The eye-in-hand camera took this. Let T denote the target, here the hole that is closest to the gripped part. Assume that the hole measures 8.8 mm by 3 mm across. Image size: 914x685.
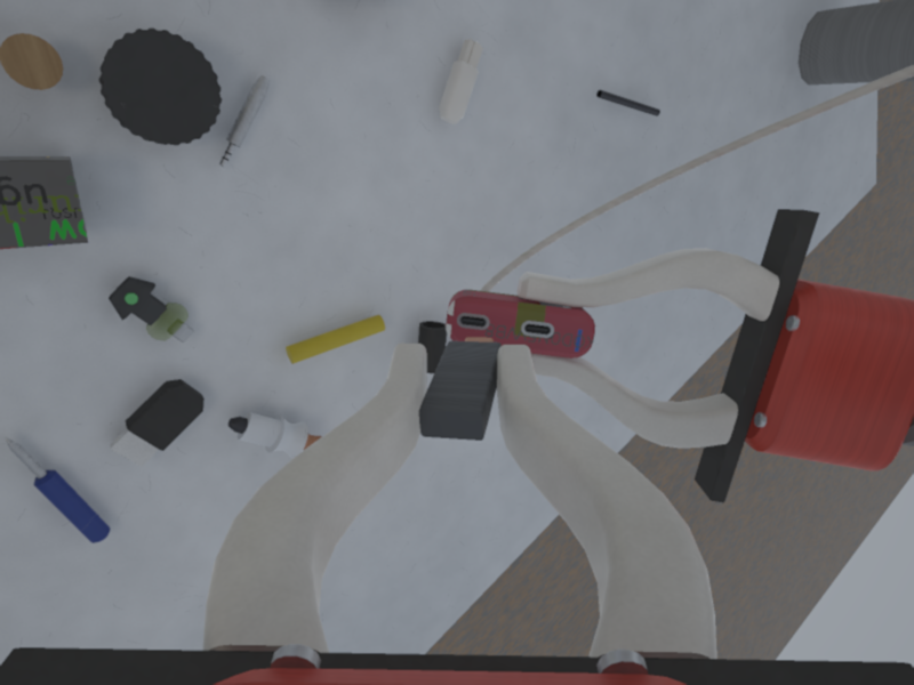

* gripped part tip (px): (479, 340)
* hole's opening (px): (473, 321)
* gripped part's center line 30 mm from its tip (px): (459, 400)
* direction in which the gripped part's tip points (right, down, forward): [0.19, -0.47, 0.86]

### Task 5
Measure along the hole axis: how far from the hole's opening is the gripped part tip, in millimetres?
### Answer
Hard to tell when looking along the axis: roughly 13 to 33 mm. A side view would help.
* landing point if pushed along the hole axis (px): (478, 320)
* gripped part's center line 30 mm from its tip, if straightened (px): (481, 373)

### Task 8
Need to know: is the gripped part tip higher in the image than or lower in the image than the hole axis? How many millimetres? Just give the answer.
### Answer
0 mm

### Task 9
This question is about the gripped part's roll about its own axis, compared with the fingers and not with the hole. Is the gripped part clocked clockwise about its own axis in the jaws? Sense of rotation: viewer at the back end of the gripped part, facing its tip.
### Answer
no

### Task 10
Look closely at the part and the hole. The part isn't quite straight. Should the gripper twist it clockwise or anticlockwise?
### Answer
clockwise

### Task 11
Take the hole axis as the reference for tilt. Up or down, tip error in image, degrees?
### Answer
Up 14°

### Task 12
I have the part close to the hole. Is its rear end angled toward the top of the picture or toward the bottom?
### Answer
Bottom

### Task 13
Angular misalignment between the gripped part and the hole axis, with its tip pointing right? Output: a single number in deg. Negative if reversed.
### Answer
10

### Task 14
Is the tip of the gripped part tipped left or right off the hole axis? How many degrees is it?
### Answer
right, 10°
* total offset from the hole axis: 2 mm
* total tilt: 17°
